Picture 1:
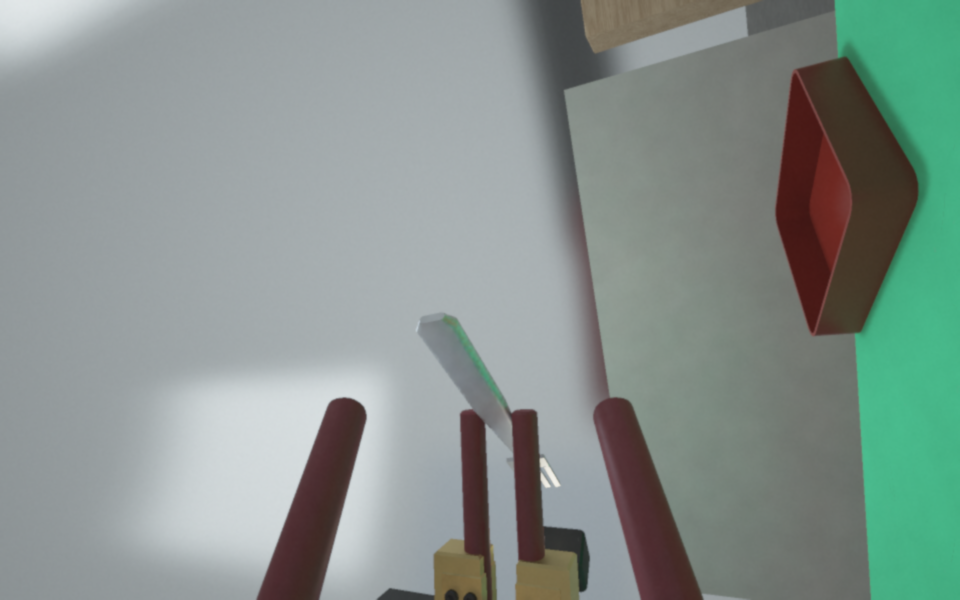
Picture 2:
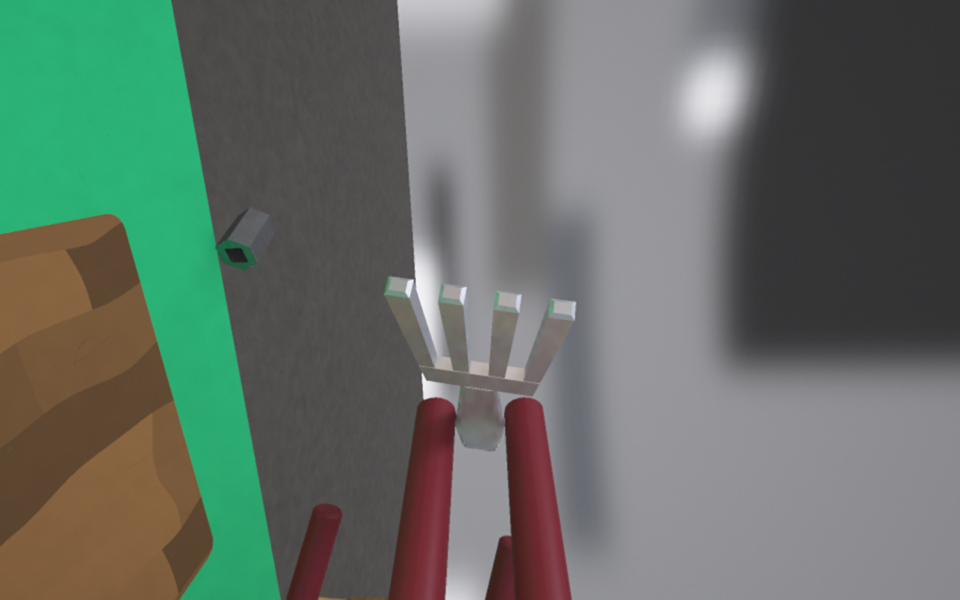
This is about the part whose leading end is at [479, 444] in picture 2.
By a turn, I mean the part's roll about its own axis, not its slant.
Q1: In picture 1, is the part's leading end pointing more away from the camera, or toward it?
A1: toward
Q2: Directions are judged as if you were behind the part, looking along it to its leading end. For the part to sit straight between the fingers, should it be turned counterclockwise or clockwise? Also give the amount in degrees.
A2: counterclockwise, 9°
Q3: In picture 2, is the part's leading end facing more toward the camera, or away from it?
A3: away
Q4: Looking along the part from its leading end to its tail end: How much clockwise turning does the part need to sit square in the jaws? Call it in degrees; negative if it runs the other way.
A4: 9
